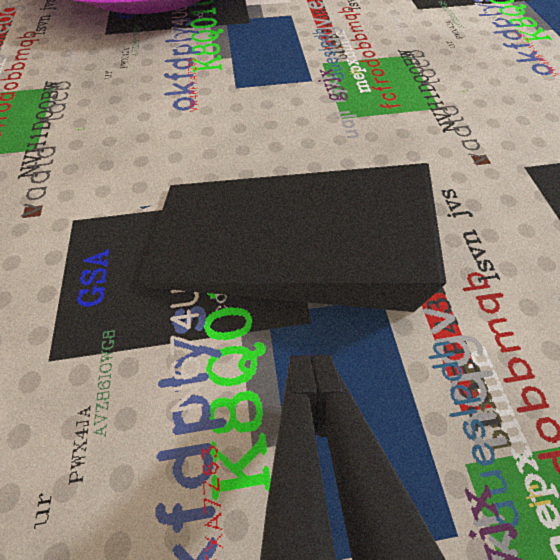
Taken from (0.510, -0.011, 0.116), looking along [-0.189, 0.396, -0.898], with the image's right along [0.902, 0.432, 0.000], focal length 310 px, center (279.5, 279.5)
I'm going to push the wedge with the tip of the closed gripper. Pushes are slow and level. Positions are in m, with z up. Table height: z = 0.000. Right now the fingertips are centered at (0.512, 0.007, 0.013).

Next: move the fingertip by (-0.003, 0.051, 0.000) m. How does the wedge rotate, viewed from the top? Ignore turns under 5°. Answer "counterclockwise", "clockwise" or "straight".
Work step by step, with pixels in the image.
The push goes from (310, 375) to (354, 248).
In the image, it goes mostly up.
The center of mass is at (316, 235). Projected to the push's height, it's at (317, 230).
The push's line passes right of the center of mass.
Pushing up, right of the center of mass, turns it counterclockwise.
Answer: counterclockwise
